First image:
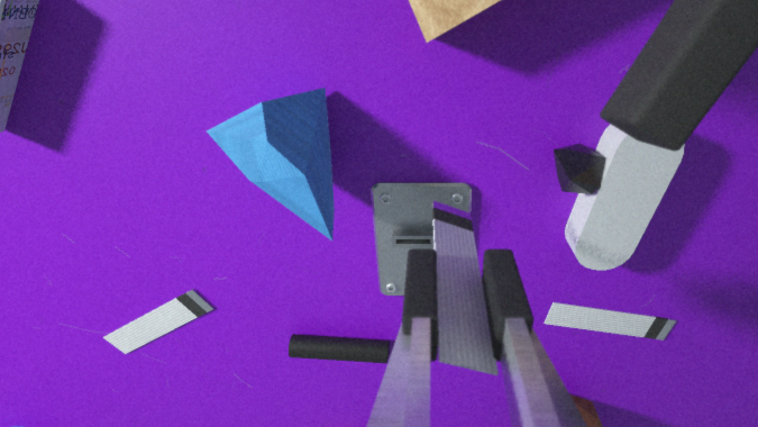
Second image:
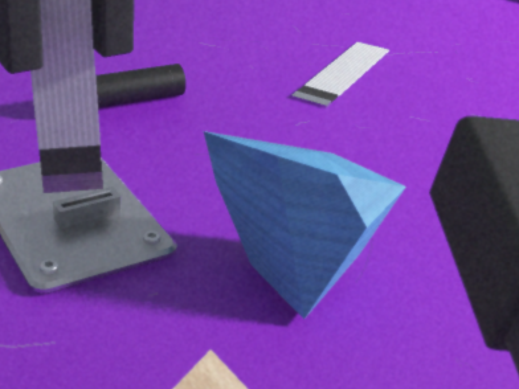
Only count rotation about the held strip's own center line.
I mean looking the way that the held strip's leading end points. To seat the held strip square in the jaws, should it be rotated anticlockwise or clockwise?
Anticlockwise
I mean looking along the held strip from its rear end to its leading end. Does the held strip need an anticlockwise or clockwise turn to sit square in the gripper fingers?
Anticlockwise
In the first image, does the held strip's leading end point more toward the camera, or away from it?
Away
